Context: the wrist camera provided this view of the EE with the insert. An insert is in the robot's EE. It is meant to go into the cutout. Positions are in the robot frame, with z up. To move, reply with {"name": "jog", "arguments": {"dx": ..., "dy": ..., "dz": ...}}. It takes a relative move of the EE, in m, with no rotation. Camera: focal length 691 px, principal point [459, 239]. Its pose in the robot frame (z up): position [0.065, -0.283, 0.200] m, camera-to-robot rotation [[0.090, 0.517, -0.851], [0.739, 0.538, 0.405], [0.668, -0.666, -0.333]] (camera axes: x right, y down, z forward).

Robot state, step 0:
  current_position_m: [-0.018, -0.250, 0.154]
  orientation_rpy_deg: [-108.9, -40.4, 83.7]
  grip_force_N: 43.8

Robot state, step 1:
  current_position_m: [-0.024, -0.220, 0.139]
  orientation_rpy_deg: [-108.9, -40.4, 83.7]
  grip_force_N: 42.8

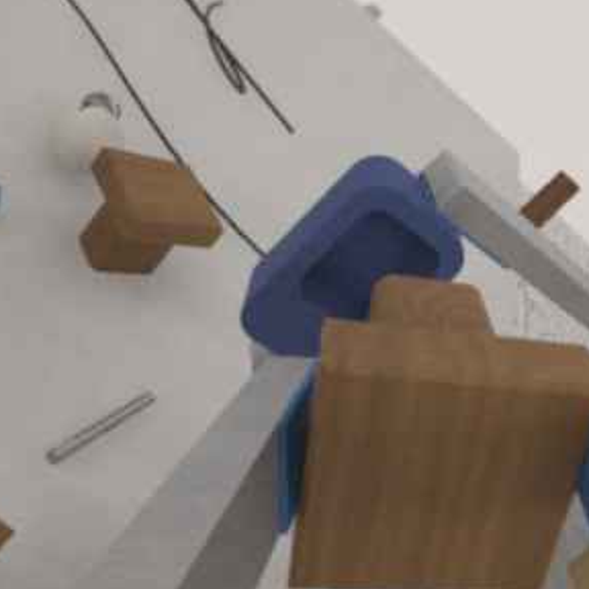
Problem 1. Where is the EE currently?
[-0.024, -0.220, 0.139]

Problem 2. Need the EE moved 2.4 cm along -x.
{"name": "jog", "arguments": {"dx": -0.024, "dy": 0.000, "dz": 0.000}}

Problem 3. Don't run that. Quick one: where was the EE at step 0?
[-0.018, -0.250, 0.154]
